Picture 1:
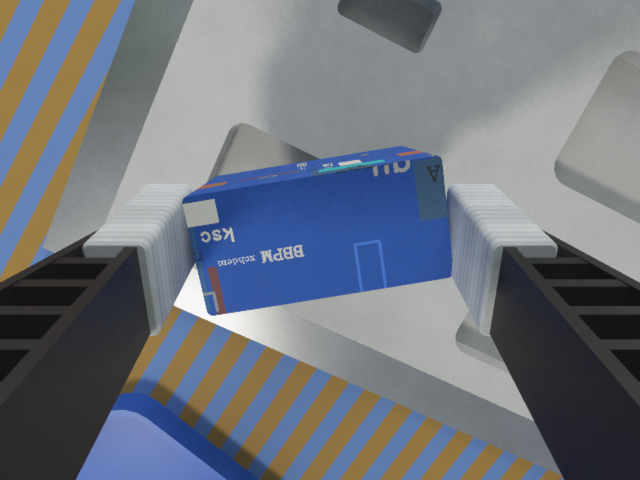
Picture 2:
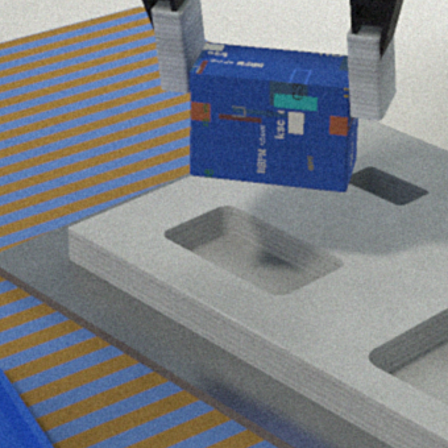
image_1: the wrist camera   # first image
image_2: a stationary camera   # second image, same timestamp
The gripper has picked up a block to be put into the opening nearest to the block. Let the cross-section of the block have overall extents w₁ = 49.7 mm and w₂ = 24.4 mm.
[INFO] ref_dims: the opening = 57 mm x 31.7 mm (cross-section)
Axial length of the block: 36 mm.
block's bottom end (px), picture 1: [316, 207]
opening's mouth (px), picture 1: [296, 203]
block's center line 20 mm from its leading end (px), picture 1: [318, 222]
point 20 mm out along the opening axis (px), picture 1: [294, 213]
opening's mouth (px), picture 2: [252, 248]
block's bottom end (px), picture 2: [274, 166]
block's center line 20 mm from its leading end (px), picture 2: [275, 110]
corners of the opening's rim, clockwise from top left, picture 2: [157, 233], [227, 202], [349, 263], [279, 298]
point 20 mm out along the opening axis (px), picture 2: [252, 193]
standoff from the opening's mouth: 29 mm
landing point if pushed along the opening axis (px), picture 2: [273, 247]
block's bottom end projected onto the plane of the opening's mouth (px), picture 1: [316, 193]
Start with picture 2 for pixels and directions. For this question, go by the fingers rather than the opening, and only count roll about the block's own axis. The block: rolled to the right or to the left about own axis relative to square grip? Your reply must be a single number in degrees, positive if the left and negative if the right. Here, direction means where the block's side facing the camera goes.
-9
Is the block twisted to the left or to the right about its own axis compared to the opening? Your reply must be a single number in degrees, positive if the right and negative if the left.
35
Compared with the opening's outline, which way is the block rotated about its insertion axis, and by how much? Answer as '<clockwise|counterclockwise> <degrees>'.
counterclockwise 35
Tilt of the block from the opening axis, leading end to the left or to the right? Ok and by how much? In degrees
left, 1°
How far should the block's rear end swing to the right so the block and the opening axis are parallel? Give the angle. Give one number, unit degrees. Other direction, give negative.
-1
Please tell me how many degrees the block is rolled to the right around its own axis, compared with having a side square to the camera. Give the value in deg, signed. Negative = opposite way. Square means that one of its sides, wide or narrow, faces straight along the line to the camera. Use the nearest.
-10
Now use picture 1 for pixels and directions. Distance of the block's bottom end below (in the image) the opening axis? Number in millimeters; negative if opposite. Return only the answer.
-3
